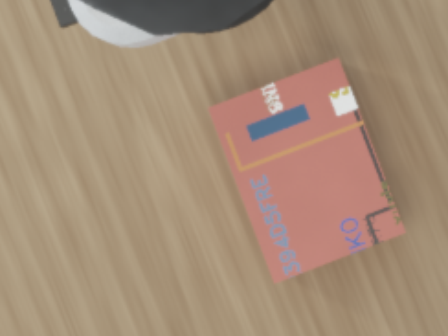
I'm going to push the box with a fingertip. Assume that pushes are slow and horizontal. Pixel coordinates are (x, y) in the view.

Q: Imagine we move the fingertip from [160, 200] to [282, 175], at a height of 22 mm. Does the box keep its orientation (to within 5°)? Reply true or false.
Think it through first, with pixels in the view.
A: In the view, it goes mostly right.
The center of mass is at [308, 169].
The push's line passes through the center of mass.
Pushing right, through the center of mass, slides it with almost no turn.
Answer: true
